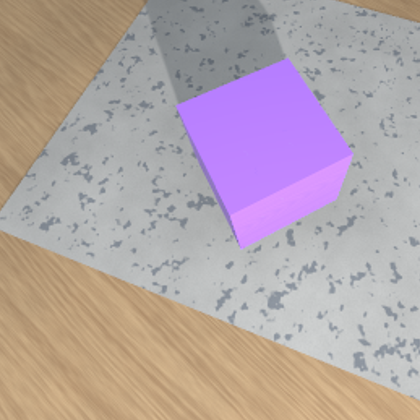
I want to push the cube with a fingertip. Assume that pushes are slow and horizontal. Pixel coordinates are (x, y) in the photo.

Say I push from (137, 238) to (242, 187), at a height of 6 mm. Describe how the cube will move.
It slides along with almost no turn.
